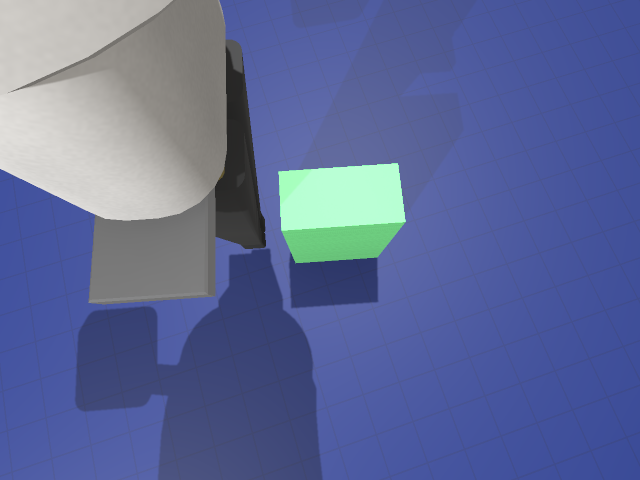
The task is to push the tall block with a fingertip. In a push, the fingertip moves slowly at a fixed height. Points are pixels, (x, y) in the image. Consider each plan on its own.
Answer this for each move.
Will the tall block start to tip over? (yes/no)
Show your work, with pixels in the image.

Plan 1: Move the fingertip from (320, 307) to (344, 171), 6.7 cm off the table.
Center of mass: (337, 222)
The push is 6.7 cm up, and the edge of the base is 1.5 cm past the center of mass.
Tipping takes table friction over about 0.2, and most tables have more.
Answer: yes

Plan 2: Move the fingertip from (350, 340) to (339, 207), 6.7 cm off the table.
Center of mass: (337, 222)
The push is 6.7 cm up, and the edge of the base is 1.3 cm past the center of mass.
Tipping takes table friction over about 0.2, and most tables have more.
Answer: yes
